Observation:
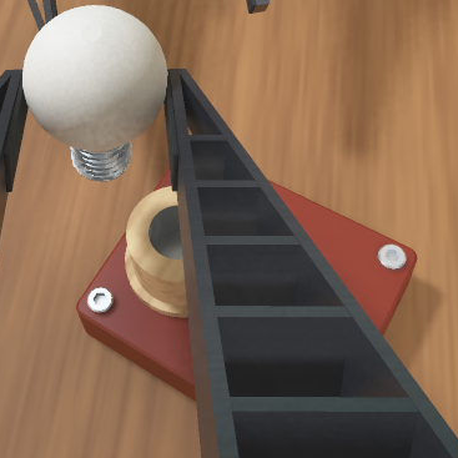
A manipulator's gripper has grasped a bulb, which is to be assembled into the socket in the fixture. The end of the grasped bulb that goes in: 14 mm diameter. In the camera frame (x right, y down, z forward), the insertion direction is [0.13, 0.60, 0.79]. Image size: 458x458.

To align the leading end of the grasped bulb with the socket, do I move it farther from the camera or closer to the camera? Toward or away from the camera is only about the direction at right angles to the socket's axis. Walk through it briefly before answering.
Lower end at (101, 157), socket at (178, 231)
Gap along the axis ≈ 23.2 mm
Pushed straight in, it lands at (114, 204)
Its miss has a component of 39.7 px farther from the camera
Scale that way ≈ 3.64 px/mm
Offset = 39.7 / 3.64 = 10.9 mm
=> Closer

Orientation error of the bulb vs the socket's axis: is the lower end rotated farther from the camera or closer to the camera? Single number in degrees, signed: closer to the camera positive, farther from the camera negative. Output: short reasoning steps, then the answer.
If it were straight, the bulb would be seen about 32° from end-on
It's seen about 31° from end-on
Its rear end leans 32 - 31 = 1° closer to the camera, so its lower end points farther from the camera
=> -1

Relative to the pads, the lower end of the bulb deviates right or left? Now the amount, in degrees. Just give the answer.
Right, 1 degree

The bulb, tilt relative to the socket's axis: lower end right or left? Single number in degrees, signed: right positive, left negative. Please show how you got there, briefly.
Lower end at (101, 157)
30 mm back along its center line: (95, 81)
If it were straight, that would be at (81, 81)
The difference has a component of 13.2 px right
At about 4.91 px/mm, that's 13.2 / 4.91 = 2.7 mm
Its rear end leans asin(2.7 / 30) = 5° that way, so its lower end points left
=> -5
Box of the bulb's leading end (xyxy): [73, 132, 130, 182]
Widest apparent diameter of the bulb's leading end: 58 px
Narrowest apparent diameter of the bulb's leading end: 50 px
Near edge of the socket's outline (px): (184, 258)
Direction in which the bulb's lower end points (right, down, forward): [0.04, 0.60, 0.80]
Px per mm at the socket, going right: 4.1
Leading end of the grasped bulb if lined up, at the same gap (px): (171, 185)
